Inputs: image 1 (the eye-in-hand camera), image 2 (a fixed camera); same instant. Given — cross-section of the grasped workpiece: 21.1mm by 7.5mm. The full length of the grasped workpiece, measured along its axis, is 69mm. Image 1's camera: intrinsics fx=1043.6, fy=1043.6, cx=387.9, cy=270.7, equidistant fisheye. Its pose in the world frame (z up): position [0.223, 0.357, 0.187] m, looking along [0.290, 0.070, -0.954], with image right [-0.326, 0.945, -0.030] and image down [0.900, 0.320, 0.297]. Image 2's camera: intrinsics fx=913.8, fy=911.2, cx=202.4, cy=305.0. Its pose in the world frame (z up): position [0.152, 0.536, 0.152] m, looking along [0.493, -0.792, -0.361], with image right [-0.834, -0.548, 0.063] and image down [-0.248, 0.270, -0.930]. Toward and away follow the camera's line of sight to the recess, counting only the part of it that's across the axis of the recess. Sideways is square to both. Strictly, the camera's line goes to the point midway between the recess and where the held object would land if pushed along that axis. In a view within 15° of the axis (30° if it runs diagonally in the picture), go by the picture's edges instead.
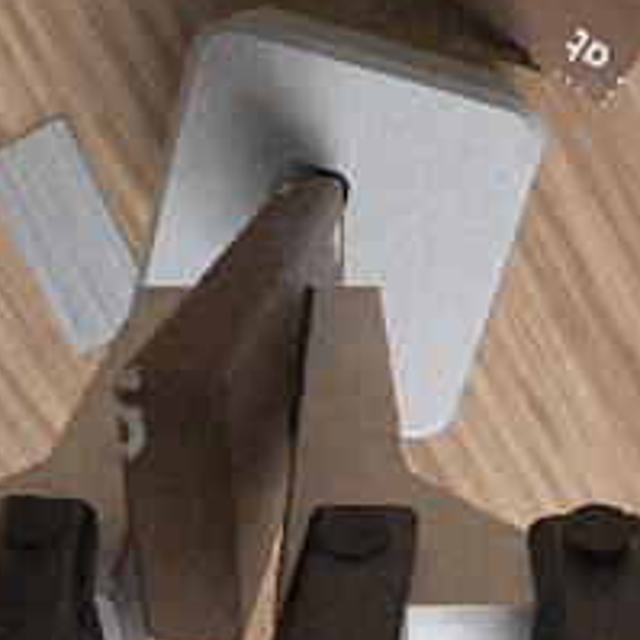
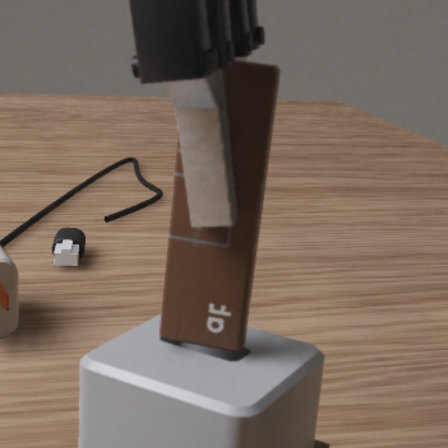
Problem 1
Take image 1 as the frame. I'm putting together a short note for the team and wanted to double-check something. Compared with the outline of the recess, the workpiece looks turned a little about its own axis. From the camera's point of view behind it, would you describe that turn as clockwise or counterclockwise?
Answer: Counterclockwise
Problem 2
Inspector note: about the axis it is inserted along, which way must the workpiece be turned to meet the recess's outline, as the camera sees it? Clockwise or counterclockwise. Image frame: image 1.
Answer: clockwise
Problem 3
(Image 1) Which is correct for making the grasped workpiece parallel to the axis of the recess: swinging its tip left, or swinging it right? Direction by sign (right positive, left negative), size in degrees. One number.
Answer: -2.6
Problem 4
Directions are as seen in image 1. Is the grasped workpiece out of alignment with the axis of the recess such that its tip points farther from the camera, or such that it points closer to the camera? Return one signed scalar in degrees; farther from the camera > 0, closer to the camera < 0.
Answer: 1.0
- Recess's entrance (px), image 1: (293, 251)
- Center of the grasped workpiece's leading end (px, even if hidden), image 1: (315, 257)
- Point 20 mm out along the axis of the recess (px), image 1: (272, 302)
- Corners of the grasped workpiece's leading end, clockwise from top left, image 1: (291, 182), (336, 182), (338, 330), (295, 329)
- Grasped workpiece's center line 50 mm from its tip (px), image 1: (234, 412)
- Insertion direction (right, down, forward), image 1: [0.03, -0.30, 0.95]
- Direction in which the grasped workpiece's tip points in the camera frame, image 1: [0.07, -0.26, 0.96]
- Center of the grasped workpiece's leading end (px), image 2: (202, 341)
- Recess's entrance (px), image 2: (204, 344)
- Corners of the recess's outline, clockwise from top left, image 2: (155, 339), (176, 327), (254, 350), (236, 363)
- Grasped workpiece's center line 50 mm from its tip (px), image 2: (224, 143)
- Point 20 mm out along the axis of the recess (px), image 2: (210, 270)
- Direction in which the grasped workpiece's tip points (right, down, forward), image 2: [-0.10, 0.94, 0.33]
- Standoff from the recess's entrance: 2.2 mm
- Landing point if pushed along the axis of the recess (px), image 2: (201, 349)
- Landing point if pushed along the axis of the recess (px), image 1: (316, 252)
